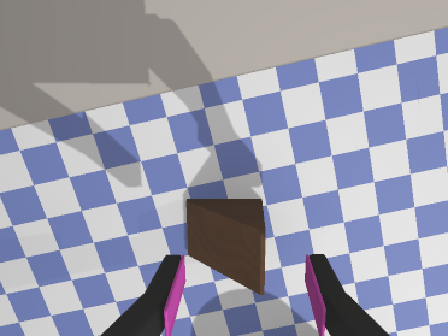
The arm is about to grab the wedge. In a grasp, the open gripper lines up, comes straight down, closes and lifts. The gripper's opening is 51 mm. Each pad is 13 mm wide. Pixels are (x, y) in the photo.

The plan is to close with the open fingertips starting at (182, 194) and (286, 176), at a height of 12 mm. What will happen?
The fingers miss it, and close on air.
